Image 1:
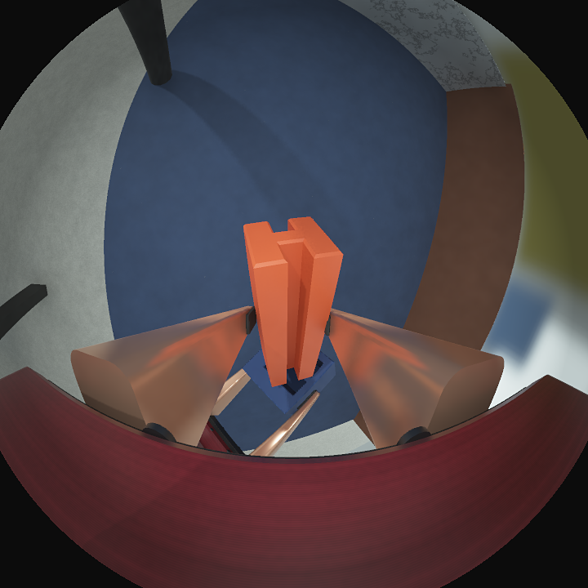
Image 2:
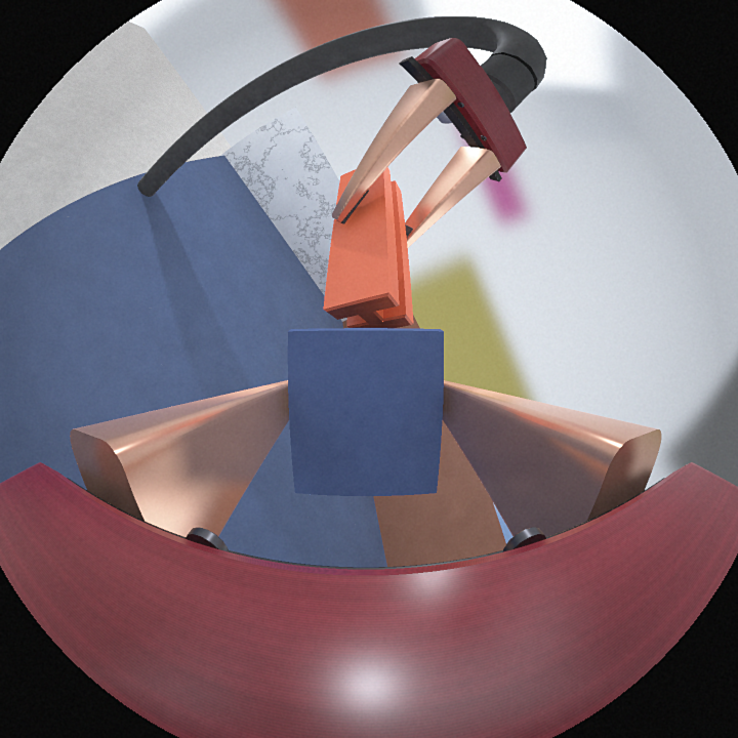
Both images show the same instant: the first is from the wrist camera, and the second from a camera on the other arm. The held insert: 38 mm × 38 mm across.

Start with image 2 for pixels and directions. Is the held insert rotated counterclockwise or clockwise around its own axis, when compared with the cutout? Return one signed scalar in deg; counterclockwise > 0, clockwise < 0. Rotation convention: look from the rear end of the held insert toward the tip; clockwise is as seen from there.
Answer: -27.5
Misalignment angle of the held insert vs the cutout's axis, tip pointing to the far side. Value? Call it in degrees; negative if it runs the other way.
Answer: -17.9
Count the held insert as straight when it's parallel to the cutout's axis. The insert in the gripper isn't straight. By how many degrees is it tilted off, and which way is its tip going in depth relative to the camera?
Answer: 17.9°, tip toward the camera
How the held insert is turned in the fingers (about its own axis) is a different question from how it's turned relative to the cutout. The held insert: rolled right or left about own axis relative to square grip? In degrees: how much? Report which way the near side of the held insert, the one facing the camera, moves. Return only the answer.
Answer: Right, 16.8°
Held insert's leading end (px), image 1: x=286, y=364
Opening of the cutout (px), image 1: x=292, y=365
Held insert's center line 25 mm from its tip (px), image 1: x=286, y=351
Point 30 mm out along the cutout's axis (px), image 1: x=285, y=357
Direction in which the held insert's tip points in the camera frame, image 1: [-0.02, 0.71, 0.70]
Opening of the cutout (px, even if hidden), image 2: x=374, y=336
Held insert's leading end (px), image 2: x=370, y=318
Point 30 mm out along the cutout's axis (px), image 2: x=374, y=285
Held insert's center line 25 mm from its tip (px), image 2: x=371, y=281
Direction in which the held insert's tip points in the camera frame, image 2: [-0.02, 0.96, -0.29]
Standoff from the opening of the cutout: 9.6 mm
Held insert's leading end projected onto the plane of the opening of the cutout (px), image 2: x=370, y=335
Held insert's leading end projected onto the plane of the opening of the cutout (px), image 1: x=288, y=366
